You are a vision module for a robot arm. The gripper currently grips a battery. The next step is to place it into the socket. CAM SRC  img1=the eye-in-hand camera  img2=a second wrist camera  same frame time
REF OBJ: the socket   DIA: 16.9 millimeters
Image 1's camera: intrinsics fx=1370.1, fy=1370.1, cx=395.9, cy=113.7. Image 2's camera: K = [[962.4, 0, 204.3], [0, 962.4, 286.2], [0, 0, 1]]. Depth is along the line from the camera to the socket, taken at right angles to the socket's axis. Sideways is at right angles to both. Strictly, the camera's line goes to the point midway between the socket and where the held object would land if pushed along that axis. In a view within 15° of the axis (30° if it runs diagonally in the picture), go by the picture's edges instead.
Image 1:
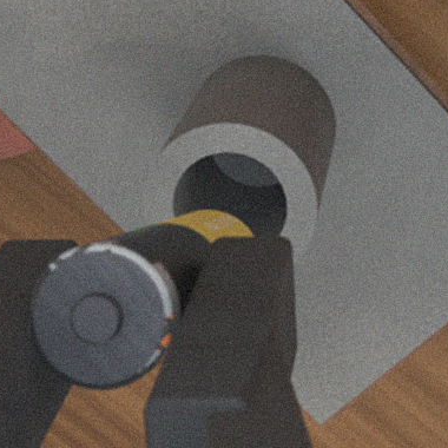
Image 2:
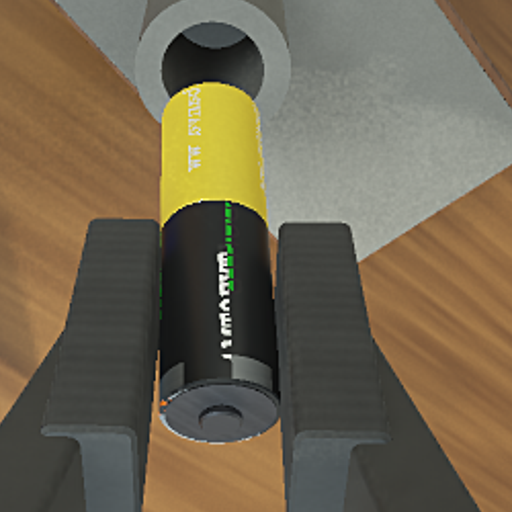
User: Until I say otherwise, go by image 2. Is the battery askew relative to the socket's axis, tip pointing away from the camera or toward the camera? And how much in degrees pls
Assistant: toward, 17 degrees
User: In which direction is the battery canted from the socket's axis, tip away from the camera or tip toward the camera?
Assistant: toward
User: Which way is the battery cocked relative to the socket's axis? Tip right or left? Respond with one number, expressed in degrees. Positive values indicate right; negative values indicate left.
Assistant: -3
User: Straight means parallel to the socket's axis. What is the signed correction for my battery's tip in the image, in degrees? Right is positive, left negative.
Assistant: 3°
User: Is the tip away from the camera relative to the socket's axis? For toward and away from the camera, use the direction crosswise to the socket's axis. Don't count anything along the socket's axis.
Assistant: no
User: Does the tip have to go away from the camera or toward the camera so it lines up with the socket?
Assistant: away
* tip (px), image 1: [209, 263]
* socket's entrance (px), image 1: [229, 206]
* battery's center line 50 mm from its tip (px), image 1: [98, 317]
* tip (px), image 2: [210, 119]
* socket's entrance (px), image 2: [212, 72]
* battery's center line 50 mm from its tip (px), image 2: [220, 414]
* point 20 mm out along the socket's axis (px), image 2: [210, 125]
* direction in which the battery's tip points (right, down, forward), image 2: [-0.02, -0.79, 0.62]
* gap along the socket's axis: 20 mm
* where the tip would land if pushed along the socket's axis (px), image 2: [212, 67]
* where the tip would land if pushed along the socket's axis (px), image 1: [230, 211]
